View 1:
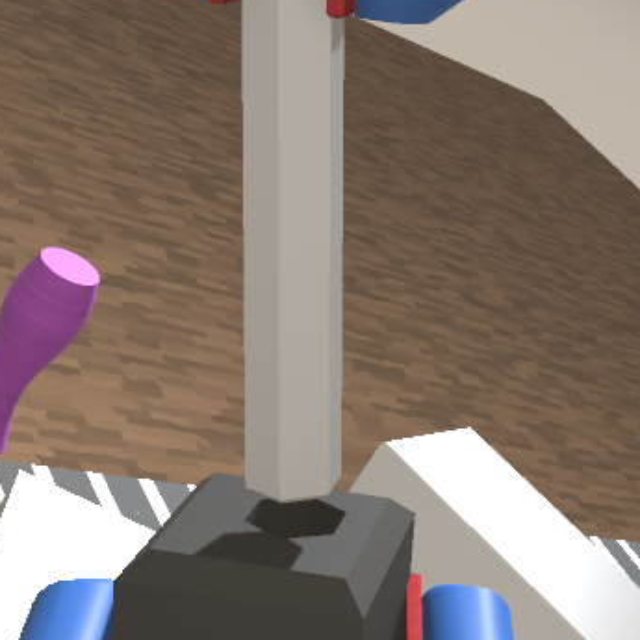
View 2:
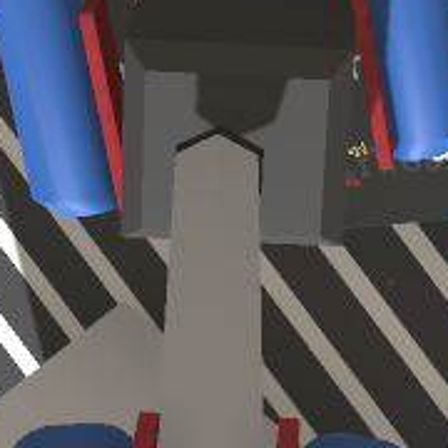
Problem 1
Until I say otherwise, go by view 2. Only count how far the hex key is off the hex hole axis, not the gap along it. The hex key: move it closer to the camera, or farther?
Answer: Farther
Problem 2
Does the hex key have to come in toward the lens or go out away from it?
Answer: out
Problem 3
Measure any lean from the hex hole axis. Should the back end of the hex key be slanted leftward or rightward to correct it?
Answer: It should be slanted leftward.
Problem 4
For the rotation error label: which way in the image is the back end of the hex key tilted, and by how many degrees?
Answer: Right, 4°
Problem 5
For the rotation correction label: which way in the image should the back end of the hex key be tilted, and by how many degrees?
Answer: Left, 4°
